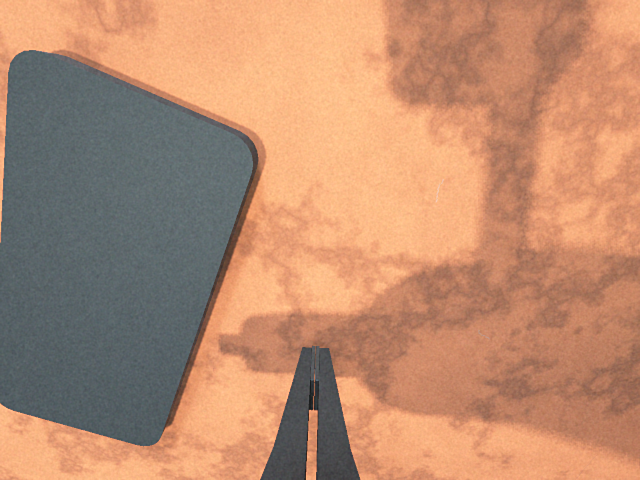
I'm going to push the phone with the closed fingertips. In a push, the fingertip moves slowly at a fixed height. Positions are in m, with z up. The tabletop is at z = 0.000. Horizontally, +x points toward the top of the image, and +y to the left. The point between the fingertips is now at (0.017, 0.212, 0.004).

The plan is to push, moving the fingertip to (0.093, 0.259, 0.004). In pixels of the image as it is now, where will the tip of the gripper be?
(173, 183)

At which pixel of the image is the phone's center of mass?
(109, 292)

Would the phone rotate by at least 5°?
Yes

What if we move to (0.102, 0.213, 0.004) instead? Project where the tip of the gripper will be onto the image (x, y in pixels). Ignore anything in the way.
(311, 154)

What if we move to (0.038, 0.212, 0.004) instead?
(315, 318)
